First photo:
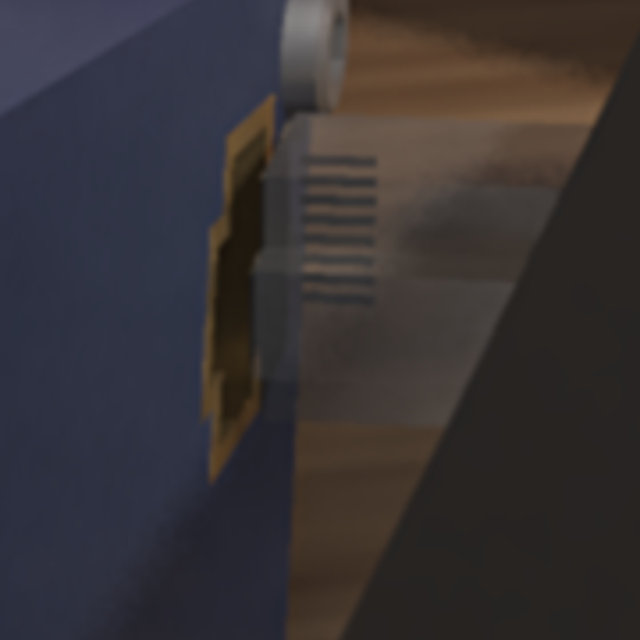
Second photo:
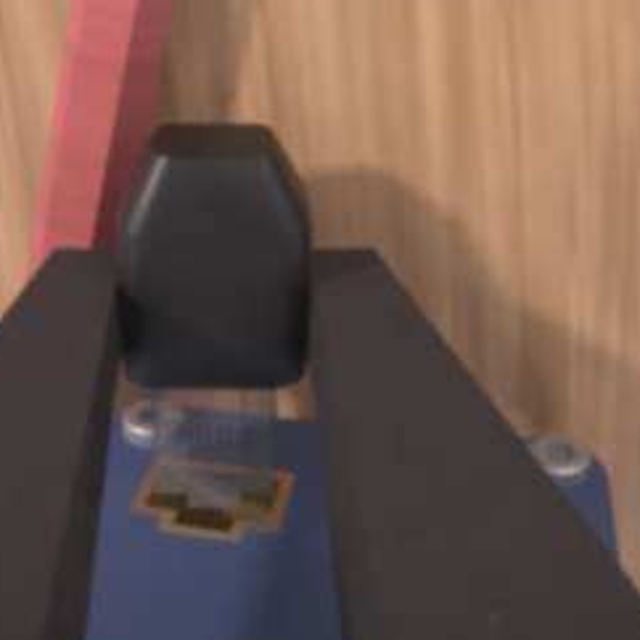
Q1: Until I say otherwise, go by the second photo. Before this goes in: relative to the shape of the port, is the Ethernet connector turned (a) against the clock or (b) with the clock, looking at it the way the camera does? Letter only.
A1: a
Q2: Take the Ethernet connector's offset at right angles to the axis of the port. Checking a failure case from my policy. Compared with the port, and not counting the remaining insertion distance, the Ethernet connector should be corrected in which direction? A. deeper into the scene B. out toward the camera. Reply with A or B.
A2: B
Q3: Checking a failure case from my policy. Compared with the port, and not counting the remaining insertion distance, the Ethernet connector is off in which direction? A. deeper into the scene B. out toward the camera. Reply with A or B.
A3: A
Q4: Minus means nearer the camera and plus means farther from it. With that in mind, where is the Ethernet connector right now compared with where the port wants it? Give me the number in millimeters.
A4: +1.6 mm
